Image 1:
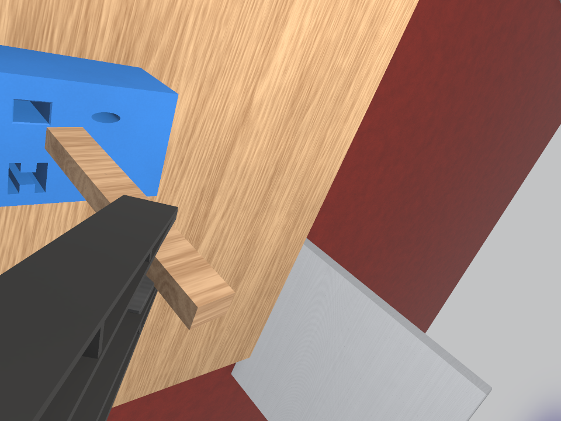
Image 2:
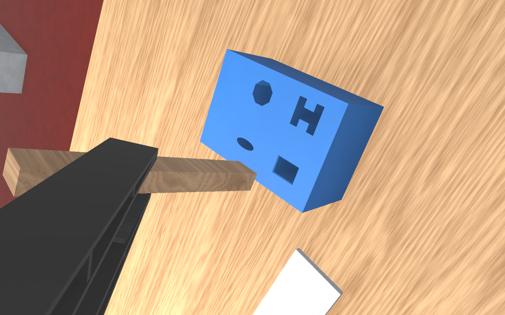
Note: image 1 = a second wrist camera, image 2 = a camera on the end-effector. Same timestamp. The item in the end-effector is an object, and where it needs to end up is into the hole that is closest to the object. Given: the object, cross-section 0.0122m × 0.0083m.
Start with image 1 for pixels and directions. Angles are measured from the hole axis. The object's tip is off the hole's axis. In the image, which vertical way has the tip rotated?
Up
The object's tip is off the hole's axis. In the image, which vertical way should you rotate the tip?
Down
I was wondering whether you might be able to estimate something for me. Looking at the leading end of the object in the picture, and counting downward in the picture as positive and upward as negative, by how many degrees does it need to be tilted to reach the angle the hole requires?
+7°
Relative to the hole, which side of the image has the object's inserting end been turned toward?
Left
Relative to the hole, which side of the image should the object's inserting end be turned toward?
Right
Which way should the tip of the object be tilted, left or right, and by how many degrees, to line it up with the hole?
Right, 2 degrees
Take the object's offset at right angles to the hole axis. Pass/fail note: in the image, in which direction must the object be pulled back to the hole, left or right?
Left
